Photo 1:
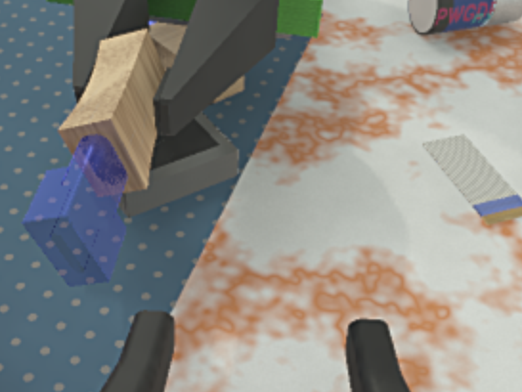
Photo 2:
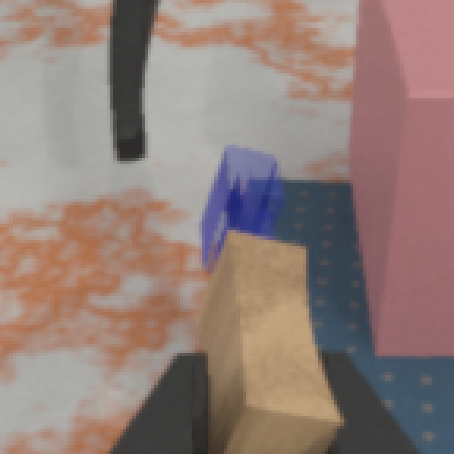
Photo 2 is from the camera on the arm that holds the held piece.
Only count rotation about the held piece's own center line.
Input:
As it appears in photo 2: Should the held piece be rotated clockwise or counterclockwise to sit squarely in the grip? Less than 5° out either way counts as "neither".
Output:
Counterclockwise
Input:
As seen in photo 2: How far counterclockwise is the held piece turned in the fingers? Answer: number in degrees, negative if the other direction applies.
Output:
-19
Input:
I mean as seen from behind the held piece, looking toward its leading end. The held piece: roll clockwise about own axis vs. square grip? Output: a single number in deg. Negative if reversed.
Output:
19
